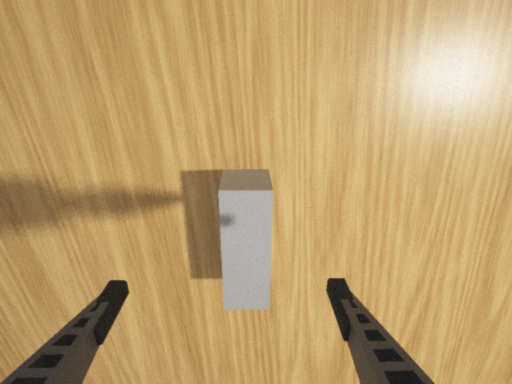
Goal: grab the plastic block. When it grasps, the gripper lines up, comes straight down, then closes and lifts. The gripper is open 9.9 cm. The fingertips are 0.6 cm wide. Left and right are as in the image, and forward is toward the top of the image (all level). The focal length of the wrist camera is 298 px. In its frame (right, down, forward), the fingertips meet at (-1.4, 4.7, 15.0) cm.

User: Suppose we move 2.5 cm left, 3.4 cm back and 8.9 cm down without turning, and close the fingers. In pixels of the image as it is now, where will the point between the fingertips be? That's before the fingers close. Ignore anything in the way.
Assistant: (205, 244)

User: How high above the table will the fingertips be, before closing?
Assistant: 3.0 cm

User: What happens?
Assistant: A finger hits the plastic block on the way in.

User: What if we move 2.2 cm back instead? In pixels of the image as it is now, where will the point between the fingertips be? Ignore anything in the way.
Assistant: (229, 318)

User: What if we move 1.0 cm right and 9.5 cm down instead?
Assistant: (247, 203)
